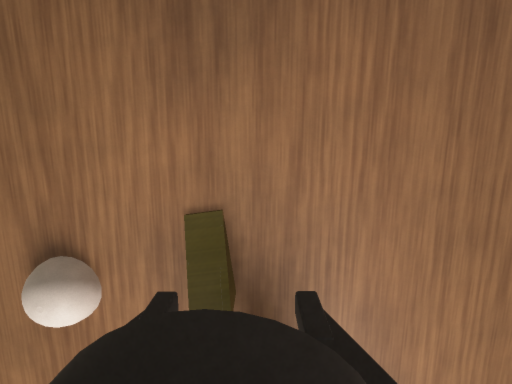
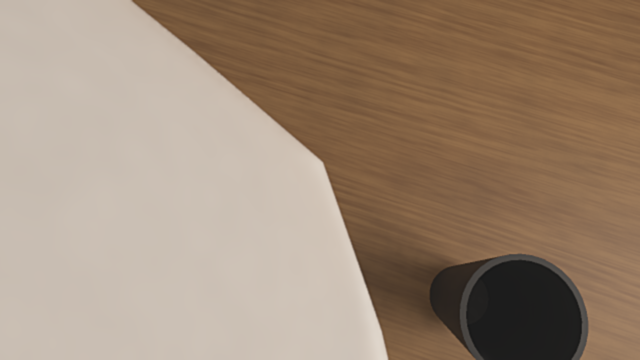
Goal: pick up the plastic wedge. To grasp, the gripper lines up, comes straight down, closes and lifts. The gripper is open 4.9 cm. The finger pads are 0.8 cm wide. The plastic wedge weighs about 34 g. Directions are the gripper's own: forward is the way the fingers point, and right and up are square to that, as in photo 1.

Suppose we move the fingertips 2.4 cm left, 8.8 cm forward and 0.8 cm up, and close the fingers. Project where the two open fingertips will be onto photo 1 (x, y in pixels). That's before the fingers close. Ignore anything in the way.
(179, 224) and (246, 223)

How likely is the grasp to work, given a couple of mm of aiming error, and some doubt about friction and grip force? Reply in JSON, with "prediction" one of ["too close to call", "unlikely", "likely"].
{"prediction": "too close to call"}

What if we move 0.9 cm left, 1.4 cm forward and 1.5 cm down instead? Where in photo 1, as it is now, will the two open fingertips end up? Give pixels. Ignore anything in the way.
(170, 314) and (272, 313)

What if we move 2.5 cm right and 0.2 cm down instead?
(237, 306) and (353, 306)
